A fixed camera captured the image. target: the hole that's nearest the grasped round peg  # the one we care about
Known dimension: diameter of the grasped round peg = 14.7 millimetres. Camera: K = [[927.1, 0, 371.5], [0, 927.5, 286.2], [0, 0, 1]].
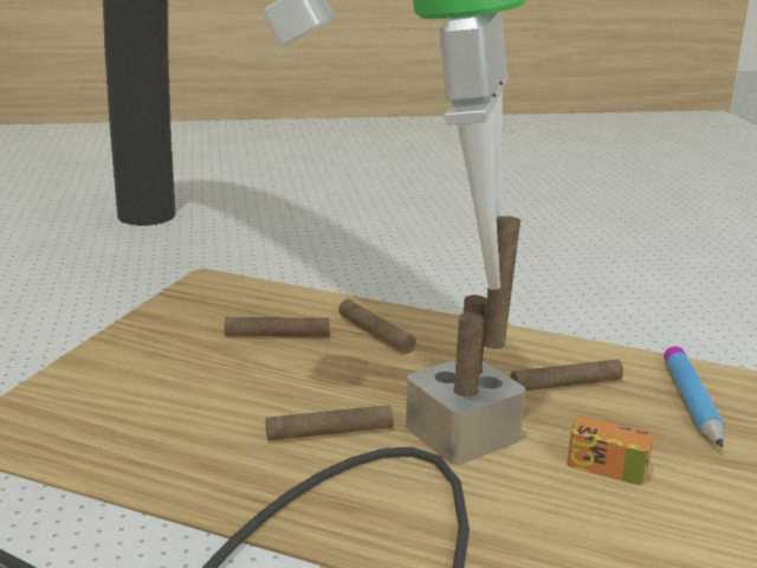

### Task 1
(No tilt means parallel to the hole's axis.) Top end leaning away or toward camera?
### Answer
away
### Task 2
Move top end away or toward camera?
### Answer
toward
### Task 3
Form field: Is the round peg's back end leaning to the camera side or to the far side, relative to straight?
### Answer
The back end leans 5° to the far side.
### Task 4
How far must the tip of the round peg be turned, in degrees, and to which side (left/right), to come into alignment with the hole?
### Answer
2 degrees, right
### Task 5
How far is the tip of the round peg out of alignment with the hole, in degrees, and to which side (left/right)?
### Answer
2 degrees, left
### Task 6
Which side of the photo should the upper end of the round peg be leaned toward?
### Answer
The left.
